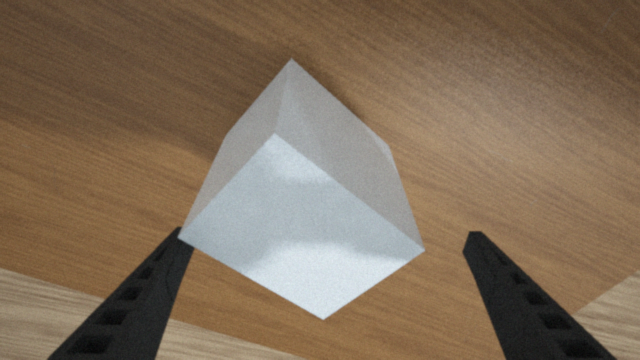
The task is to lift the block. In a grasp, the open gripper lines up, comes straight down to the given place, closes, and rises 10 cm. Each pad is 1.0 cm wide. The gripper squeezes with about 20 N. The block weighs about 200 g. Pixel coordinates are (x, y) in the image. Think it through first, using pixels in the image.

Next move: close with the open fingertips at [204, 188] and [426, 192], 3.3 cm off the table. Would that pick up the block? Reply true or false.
Way in: clear.
The fingers overlap it by 4.0 cm from their tips.
Width at the pads: 7.8 cm
Once gripped, the pads press on it about 5° from head-on.
Weight: about 200 g
Center of mass: [306, 181], 0.7 cm horizontally from the middle of where it's gripped
The pads can hold that.
Answer: true
